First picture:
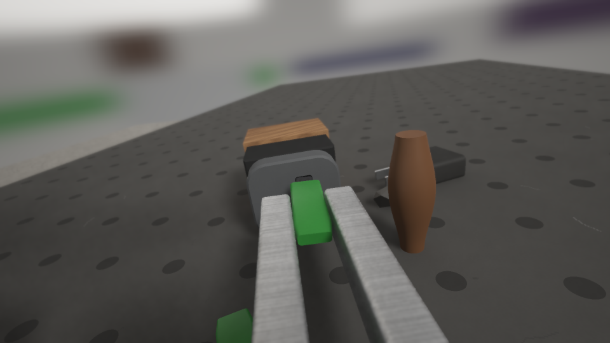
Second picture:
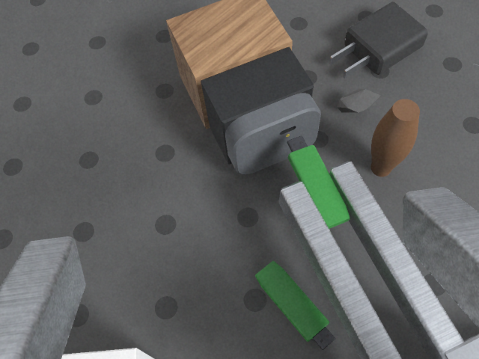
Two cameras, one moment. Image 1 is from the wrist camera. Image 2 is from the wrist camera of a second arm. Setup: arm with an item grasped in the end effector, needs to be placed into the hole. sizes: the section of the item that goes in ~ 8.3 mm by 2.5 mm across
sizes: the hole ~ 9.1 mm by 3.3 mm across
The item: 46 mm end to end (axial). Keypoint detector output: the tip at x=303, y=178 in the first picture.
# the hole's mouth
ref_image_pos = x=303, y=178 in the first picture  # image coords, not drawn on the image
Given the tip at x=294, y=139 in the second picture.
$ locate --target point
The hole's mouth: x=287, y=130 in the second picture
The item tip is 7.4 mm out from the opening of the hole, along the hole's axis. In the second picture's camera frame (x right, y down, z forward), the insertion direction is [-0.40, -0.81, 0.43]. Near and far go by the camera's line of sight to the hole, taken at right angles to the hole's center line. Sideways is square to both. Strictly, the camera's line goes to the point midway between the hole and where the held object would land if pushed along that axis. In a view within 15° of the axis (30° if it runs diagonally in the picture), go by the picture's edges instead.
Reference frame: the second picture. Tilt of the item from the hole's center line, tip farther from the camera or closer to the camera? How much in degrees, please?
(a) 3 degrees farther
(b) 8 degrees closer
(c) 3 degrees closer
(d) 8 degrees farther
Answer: c
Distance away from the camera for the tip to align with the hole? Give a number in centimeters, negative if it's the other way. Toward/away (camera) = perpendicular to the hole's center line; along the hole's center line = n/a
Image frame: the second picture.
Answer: 0.29
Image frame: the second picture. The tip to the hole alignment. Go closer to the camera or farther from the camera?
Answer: Farther
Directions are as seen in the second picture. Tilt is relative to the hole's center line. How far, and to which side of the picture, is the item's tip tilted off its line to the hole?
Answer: 3° to the right
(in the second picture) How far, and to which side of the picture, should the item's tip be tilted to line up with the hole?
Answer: 3° to the left
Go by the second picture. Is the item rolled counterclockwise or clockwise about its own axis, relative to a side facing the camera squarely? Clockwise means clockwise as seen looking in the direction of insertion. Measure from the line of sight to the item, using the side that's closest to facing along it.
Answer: Clockwise
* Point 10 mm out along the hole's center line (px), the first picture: x=305, y=186
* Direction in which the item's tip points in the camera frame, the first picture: [-0.08, -0.41, 0.91]
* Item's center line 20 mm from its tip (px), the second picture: x=312, y=174
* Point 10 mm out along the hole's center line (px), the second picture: x=297, y=146
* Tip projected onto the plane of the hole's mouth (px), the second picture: x=287, y=127
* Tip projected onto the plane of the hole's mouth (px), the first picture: x=302, y=173
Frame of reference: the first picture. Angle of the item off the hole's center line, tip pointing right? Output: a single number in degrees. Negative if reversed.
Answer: 2
